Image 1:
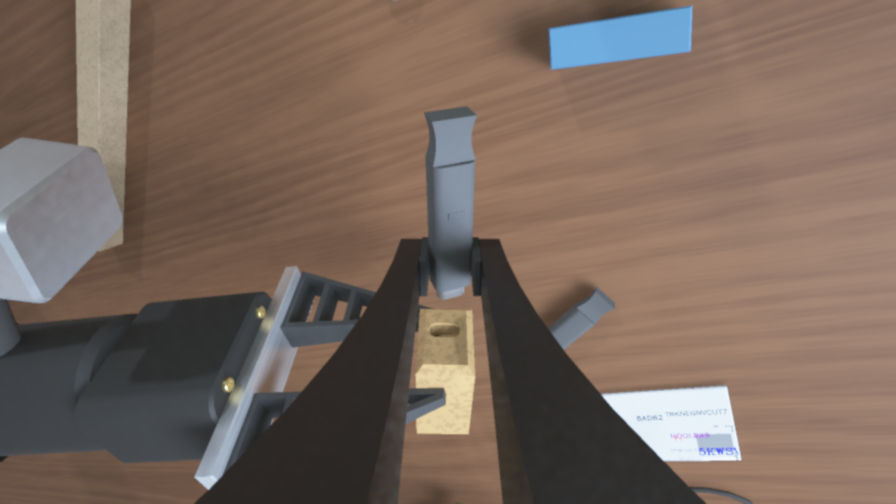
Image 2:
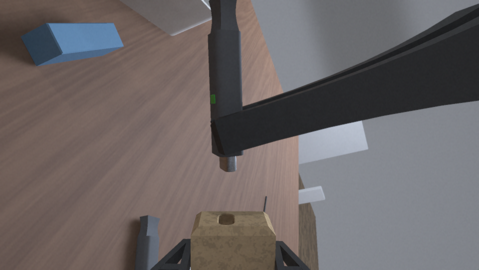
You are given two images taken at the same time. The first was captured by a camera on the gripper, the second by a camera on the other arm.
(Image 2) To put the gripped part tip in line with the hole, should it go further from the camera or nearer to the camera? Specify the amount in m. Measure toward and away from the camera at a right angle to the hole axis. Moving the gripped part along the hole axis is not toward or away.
0.0015 m nearer
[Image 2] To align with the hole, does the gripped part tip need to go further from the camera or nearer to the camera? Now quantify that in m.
0.0015 m nearer
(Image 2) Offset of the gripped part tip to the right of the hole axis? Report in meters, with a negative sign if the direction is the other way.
0.0003
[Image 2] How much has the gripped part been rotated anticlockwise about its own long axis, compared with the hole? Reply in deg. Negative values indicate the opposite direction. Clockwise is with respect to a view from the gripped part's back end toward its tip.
21
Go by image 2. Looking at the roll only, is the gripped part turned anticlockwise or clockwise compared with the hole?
anticlockwise
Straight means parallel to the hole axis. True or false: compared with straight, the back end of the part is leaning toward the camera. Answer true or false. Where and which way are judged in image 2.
true
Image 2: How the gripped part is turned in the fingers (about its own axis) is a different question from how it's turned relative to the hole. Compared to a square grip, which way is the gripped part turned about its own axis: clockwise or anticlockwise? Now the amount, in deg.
21° anticlockwise
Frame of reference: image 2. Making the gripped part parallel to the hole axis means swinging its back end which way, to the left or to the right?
right
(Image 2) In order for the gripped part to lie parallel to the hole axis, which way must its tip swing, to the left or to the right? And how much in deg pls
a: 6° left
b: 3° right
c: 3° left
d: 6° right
c
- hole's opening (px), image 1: (444, 330)
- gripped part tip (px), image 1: (450, 293)
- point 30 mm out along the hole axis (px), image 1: (446, 268)
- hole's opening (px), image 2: (226, 218)
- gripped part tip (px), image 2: (227, 169)
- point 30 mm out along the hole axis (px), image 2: (227, 141)
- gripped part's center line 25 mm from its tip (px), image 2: (225, 103)
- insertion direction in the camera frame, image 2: [-0.02, 0.99, 0.10]
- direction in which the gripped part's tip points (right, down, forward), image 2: [0.02, 0.99, 0.14]
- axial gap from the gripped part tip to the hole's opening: 0.0191 m
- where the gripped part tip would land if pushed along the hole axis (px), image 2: (227, 217)
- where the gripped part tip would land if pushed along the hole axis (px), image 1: (448, 330)
